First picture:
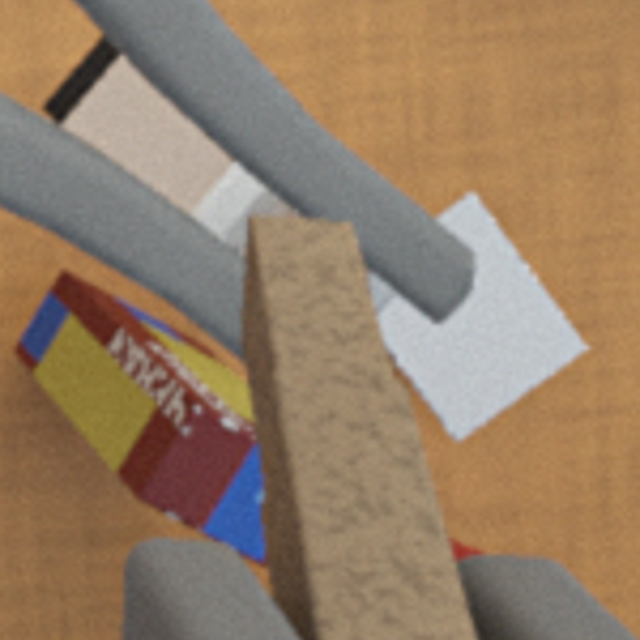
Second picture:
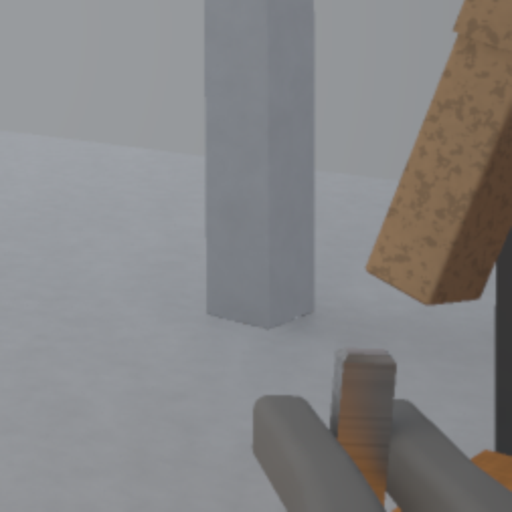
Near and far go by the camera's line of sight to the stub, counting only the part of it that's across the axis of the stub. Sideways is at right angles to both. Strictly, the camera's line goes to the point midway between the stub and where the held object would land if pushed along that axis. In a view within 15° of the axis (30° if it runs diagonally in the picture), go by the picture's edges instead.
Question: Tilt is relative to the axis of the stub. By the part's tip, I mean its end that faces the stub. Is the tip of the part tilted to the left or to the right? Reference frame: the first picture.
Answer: The tip is tilted to the right.
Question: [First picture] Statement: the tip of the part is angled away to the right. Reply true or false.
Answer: true
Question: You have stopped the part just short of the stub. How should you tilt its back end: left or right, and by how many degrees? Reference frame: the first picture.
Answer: Right, 10°
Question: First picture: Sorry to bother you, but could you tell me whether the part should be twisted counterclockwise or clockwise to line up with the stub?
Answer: Clockwise
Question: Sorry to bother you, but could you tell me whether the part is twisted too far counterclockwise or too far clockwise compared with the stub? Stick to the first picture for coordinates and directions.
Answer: Counterclockwise
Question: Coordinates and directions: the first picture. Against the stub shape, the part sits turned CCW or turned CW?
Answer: CCW
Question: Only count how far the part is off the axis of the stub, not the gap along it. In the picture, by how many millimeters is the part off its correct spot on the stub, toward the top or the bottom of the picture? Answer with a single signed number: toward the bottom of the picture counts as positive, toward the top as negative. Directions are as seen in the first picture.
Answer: -5.1 mm
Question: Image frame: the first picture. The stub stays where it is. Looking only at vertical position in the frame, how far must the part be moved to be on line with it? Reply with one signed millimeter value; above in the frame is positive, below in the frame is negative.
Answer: -5.1 mm
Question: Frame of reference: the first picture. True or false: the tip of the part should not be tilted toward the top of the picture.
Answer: True
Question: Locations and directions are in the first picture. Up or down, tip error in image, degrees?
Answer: Up 12°
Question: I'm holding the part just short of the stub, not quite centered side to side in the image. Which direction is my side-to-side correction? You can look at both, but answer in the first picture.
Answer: Rightward.
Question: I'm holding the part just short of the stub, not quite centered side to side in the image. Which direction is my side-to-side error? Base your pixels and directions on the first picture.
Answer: Leftward.
